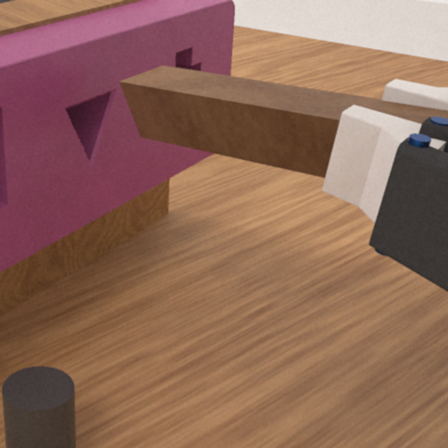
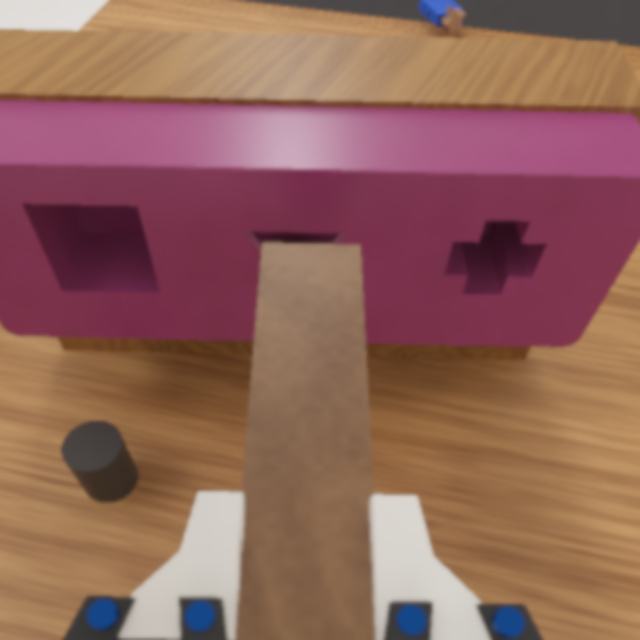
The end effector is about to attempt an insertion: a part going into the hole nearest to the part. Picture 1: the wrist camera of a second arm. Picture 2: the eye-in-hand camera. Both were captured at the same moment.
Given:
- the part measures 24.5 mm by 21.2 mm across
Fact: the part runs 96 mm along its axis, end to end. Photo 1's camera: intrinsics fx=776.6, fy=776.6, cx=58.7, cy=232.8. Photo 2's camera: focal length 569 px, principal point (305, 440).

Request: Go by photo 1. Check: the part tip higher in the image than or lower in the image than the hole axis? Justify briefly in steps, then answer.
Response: Tip at (141, 95), hole at (91, 121)
Gap along the axis ≈ 16.7 mm
Pushed straight in, it lands at (99, 87)
Its miss has a component of 35.1 px up in the image
Scale that way ≈ 3.04 px/mm
Offset = 35.1 / 3.04 = 11.5 mm
So: Higher
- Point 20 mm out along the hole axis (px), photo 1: (141, 132)
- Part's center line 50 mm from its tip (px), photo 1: (288, 122)
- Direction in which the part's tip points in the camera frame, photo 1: [-0.77, -0.26, 0.58]
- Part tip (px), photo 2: (310, 266)
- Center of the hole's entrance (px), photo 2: (295, 255)
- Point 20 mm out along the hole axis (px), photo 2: (293, 305)
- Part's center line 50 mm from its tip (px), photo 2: (308, 427)
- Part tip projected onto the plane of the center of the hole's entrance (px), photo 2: (311, 224)

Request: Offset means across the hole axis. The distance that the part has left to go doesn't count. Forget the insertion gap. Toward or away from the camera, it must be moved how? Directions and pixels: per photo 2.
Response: Away from the camera
